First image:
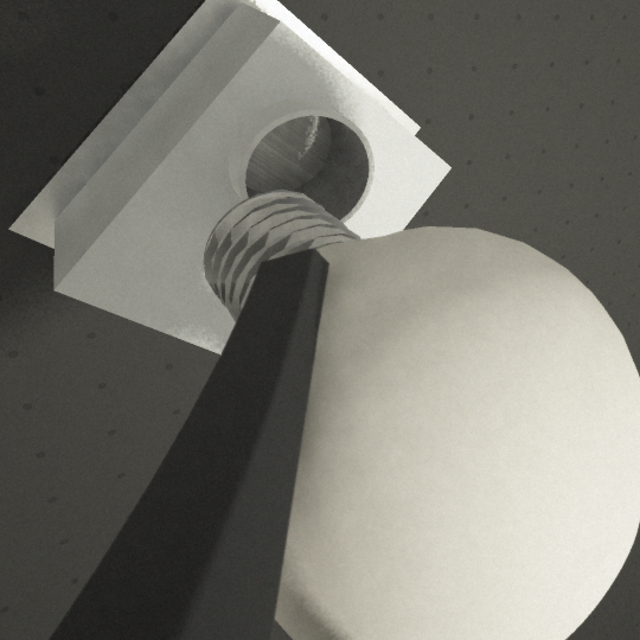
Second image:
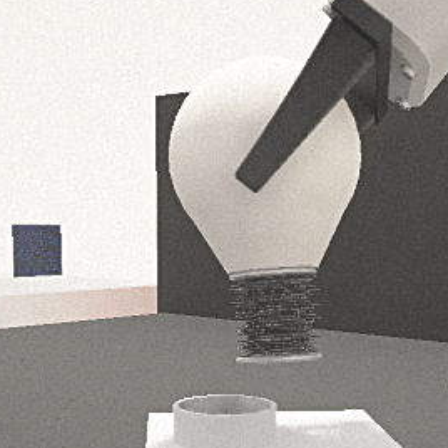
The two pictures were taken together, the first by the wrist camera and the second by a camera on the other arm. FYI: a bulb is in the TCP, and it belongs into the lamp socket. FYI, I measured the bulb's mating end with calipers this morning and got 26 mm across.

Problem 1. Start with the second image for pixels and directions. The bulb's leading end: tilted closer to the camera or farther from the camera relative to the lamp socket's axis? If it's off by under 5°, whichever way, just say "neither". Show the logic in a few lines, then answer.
If it were straight, the bulb would be seen about 81° from end-on
It's seen about 88° from end-on
Its back end leans 88 - 81 = 7° farther from the camera, so its leading end points closer to the camera
=> Closer
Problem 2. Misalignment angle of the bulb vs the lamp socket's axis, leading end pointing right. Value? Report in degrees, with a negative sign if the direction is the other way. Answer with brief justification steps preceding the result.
Leading end at x=279, y=361
50 mm back along its center line: x=266, y=186
If it were straight, that would be at x=280, y=184
The difference has a component of 13.2 px left
At about 3.53 px/mm, that's 13.2 / 3.53 = 3.7 mm
Its back end leans asin(3.7 / 50) = 4° that way, so its leading end points right
=> +4
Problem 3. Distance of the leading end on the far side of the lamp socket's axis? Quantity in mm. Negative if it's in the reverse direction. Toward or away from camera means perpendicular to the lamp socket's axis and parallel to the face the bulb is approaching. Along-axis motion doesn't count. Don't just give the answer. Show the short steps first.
The second image: leading end at x=279, y=361, lamp socket at x=225, y=404
The first image: leading end at x=268, y=247, lamp socket at x=310, y=175
Let g be the gap along the axis, d the offset away from the second image's camera, and s the offset to the right in the second image
s ≈ 15.6 mm
In the second image it looks 12.4 mm out along the axis: 0.98 g + 0.2 d - 0.01 s = 12.4
In the first image it looks 5.0 mm out along the axis: 0.44 g + 0.89 d + 0.08 s = 5.0
Solving: g = 13.3 mm, d = -2.4 mm
=> -2.4
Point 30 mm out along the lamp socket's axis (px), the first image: x=362, y=228
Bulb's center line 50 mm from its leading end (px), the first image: x=408, y=392
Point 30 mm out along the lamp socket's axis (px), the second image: x=225, y=301
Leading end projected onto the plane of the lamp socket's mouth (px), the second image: x=278, y=406
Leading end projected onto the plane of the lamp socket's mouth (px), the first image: x=252, y=222
